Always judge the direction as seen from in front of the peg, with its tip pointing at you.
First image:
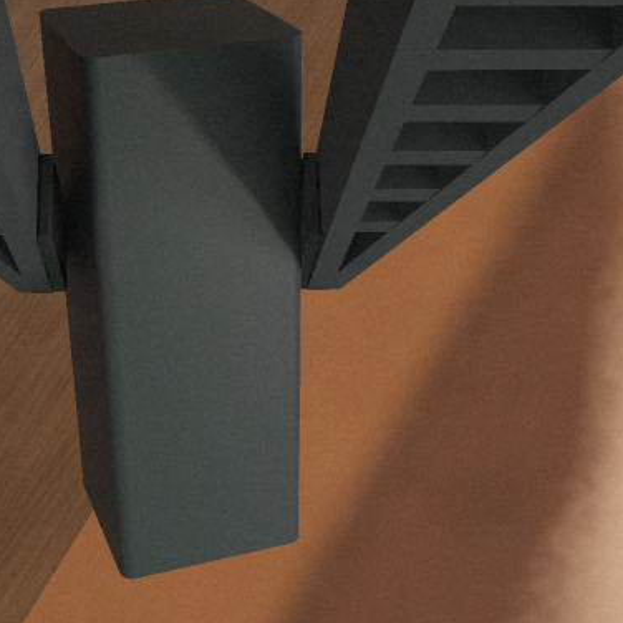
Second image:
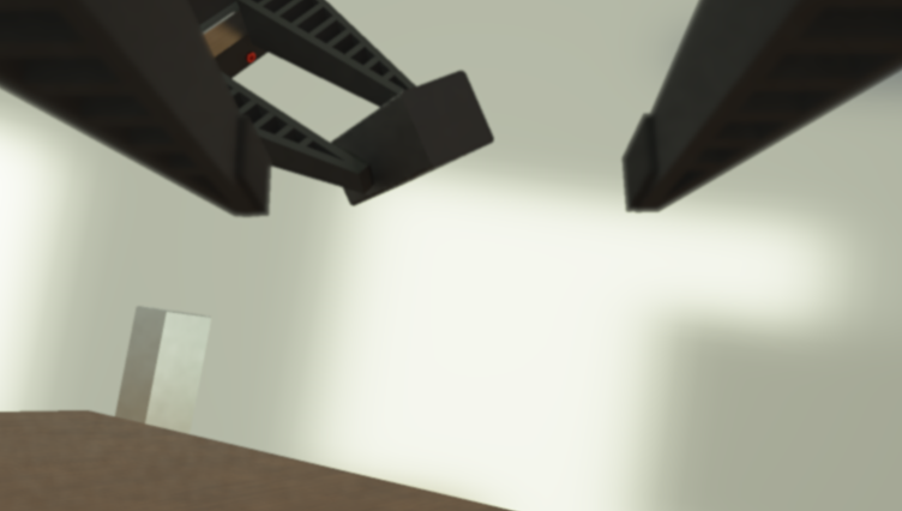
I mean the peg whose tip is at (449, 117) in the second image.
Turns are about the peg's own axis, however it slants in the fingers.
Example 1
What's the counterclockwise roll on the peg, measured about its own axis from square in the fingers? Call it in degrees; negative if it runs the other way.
-16
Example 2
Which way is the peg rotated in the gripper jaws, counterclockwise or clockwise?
Clockwise
